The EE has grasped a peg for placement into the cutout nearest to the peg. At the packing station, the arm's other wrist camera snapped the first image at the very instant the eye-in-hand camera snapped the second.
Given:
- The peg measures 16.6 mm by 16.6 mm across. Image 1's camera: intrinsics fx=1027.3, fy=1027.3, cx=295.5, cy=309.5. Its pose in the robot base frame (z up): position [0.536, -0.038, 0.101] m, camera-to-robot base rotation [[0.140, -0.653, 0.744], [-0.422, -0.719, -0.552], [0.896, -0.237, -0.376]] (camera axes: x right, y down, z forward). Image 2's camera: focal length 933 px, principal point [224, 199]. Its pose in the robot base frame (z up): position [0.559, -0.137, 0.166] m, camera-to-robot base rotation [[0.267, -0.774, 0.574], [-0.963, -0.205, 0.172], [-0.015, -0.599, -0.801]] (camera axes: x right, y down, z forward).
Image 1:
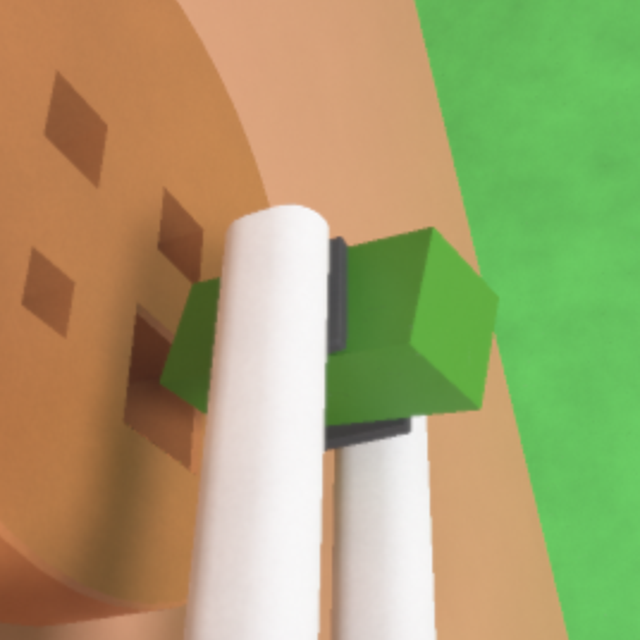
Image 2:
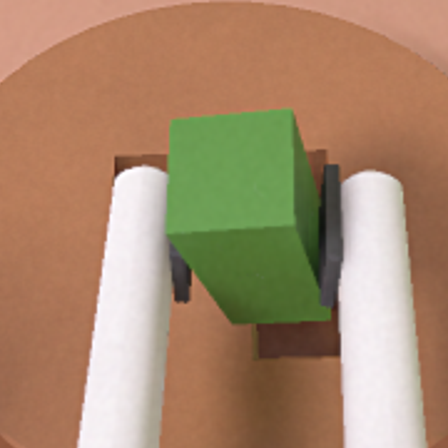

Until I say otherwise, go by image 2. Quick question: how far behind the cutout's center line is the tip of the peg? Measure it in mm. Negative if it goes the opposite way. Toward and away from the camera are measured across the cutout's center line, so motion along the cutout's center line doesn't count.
-1
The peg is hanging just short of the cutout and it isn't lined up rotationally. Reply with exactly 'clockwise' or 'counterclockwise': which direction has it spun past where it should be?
clockwise
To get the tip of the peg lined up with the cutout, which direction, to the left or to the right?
right
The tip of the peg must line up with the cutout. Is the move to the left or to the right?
right
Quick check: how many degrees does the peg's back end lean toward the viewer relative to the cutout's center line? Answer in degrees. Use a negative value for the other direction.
14
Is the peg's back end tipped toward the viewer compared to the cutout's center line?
yes
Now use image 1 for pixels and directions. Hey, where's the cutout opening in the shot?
[167, 390]
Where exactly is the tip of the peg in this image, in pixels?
[213, 360]
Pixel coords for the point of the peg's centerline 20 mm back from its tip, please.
[319, 342]
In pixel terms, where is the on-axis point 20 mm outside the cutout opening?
[281, 362]
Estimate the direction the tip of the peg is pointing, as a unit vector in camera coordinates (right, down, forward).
[-0.76, 0.15, 0.63]
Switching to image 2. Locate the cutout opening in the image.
[308, 306]
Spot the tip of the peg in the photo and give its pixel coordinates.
[280, 275]
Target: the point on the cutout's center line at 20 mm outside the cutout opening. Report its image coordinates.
[315, 244]
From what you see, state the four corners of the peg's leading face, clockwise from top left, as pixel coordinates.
[232, 232], [327, 226], [331, 320], [232, 324]
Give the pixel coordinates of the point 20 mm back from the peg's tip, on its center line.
[259, 231]
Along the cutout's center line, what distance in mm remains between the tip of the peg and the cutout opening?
12 mm
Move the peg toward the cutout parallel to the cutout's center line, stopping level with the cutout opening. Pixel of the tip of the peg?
[278, 309]
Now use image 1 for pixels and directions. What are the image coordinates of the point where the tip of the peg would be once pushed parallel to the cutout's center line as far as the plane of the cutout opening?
[148, 376]
